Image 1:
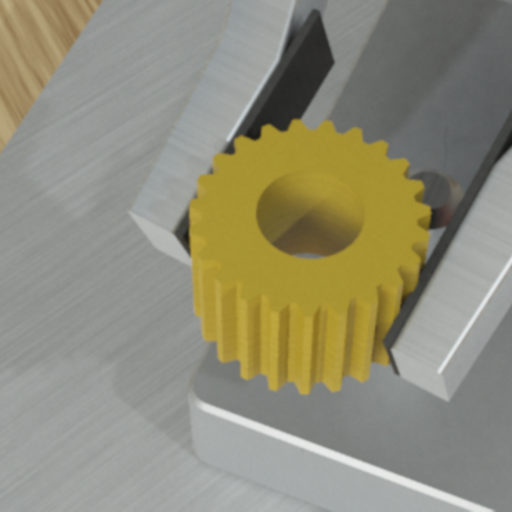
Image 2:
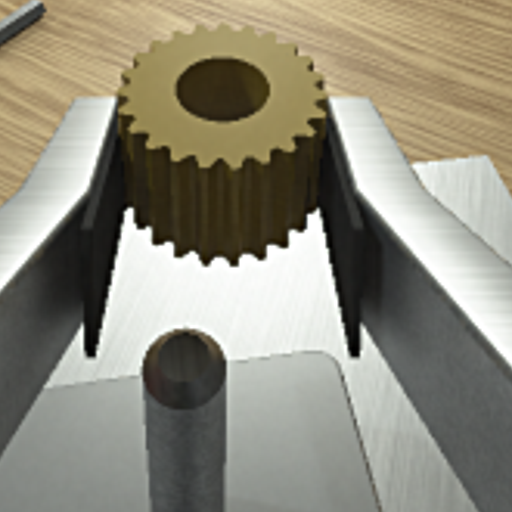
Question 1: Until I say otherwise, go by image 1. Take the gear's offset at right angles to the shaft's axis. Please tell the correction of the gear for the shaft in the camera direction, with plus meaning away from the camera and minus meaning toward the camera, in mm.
+19.5 mm
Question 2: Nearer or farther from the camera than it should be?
nearer
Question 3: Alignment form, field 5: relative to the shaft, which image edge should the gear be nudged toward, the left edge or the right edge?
Right edge
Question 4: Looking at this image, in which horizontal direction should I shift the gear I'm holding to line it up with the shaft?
To the right.
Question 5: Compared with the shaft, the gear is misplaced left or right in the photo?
Left
